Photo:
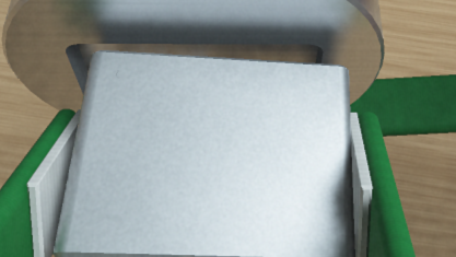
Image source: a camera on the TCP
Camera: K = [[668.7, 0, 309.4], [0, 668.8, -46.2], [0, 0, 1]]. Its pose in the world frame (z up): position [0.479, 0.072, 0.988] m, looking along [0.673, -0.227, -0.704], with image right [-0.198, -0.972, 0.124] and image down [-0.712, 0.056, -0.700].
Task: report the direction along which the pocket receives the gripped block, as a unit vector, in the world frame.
[0.98, -0.14, 0.11]
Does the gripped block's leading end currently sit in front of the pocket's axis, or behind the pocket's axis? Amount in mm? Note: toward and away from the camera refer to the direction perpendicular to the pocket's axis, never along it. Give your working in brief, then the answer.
Leading end at [220, 84], pocket at [199, 80]
Gap along the axis ≈ 2.8 mm
Pushed straight in, it lands at [221, 72]
Its miss has a component of 8.5 px toward the viewer
Scale that way ≈ 2.28 px/mm
Offset = 8.5 / 2.28 = 3.7 mm
So: in front, 3.7 mm
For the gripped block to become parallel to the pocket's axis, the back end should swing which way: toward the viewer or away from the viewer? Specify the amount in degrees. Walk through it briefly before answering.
If it were straight, the gripped block would be seen about 63° from end-on
It's seen about 68° from end-on
Its back end leans 68 - 63 = 5° away from the viewer, so its leading end points toward the viewer
So: toward, 5°
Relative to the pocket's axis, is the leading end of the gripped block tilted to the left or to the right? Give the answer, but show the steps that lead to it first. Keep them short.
Leading end at [220, 84]
30 mm back along its center line: [209, 240]
If it were straight, that would be at [214, 236]
The difference has a component of 4.6 px to the left
At about 5.6 px/mm, that's 4.6 / 5.6 = 0.8 mm
Its back end leans asin(0.8 / 30) = 2° that way, so its leading end points to the right
So: right
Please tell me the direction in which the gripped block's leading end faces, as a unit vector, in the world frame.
[0.96, -0.17, 0.20]
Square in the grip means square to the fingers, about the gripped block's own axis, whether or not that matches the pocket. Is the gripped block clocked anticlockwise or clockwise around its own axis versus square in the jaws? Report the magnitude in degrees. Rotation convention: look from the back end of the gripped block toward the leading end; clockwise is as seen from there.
clockwise, 7°
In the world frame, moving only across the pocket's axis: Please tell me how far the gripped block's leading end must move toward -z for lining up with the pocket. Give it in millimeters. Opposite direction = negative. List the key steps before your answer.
Move to the right ≈ -4.5 mm, along [-0.14, -0.99, -0.01]
Move away from the viewer ≈ 3.7 mm, along [0.11, 0.00, -0.99]
z: -4.5 × -0.01 + 3.7 × -0.99 = -3.6 mm
So: 3.6
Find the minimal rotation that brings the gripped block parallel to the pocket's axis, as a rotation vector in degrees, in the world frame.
[1, 5, 2]
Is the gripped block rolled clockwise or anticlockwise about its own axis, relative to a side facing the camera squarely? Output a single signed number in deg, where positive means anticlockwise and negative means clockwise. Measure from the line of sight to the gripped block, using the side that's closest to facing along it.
-1
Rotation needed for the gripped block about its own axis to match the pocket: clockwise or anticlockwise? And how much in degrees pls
anticlockwise, 4°
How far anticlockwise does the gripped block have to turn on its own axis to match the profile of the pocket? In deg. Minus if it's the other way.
4
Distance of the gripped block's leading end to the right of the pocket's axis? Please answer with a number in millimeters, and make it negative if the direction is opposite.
4.5
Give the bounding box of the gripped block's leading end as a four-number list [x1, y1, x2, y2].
[94, 49, 346, 112]
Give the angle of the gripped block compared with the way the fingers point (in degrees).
44°
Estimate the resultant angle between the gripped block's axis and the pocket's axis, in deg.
6°
